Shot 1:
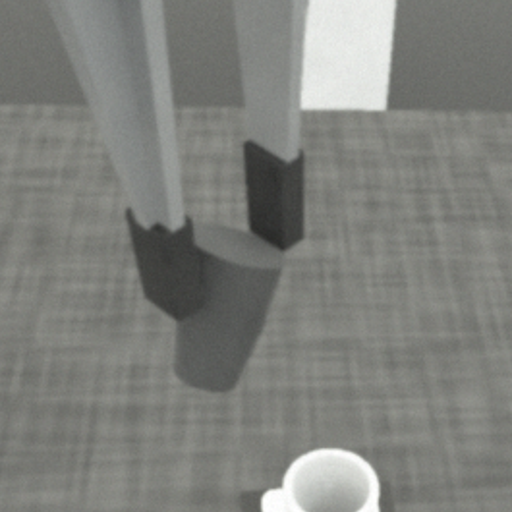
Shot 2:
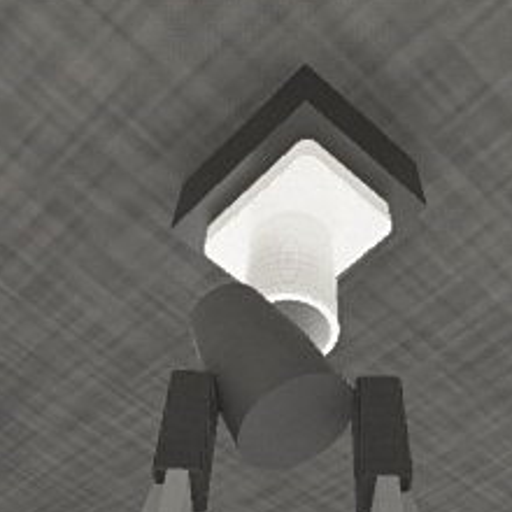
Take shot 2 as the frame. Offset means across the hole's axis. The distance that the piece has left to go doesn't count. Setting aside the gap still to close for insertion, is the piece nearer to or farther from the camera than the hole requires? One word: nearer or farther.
nearer

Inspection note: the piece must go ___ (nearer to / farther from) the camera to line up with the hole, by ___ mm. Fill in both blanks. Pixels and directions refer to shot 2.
Farther from, 31.7 mm

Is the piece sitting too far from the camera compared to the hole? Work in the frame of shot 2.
No

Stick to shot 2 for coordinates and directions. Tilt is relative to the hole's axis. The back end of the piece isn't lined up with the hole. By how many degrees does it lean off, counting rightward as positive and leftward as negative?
+26°

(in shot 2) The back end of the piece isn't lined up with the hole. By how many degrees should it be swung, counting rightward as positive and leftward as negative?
-26°

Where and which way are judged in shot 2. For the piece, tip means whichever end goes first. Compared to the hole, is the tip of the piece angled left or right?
Left.

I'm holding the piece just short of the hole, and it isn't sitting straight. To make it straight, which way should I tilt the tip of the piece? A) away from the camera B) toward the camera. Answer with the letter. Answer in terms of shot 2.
B

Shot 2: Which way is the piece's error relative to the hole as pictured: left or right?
Left

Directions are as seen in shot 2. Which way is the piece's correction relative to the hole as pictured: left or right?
Right

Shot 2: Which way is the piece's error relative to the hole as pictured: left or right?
Left
